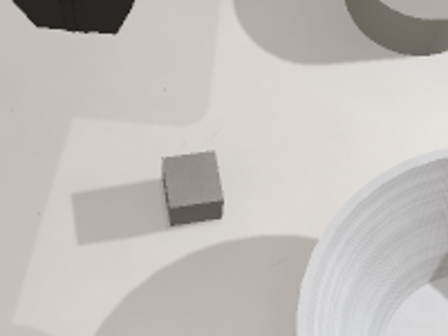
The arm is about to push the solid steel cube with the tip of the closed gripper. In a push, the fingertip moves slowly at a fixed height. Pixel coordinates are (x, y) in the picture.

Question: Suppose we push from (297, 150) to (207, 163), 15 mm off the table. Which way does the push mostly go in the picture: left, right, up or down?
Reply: left

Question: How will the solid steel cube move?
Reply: It slides, and turns counterclockwise by about 35° (seen from above).
